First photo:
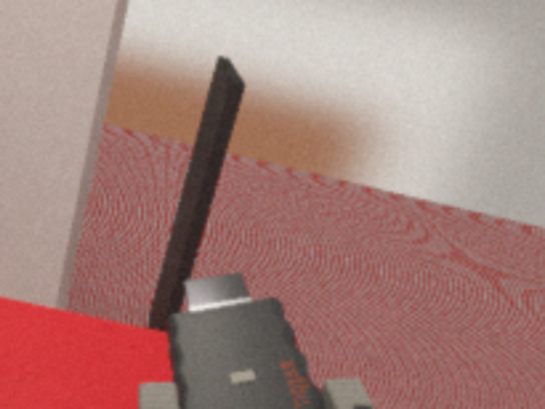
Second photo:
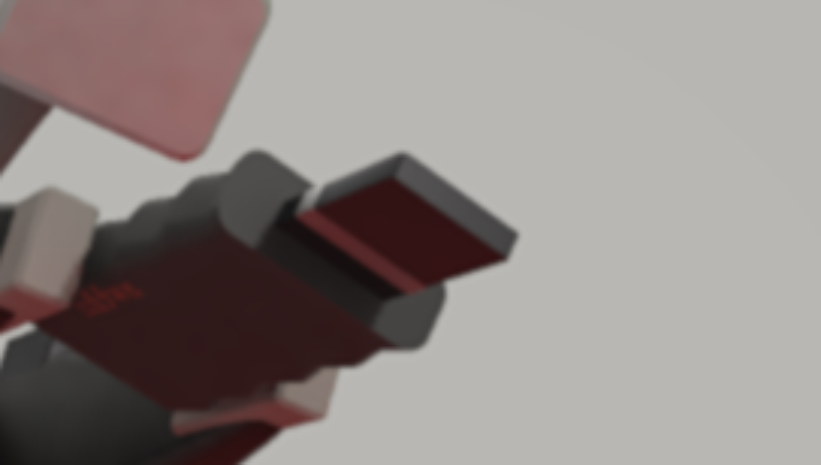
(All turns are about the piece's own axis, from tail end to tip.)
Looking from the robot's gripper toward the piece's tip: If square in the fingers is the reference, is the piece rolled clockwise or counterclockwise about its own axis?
Counterclockwise

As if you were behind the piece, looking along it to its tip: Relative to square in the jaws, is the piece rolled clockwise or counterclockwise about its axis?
Counterclockwise

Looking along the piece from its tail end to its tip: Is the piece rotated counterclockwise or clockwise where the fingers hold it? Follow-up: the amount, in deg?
Counterclockwise, 9°
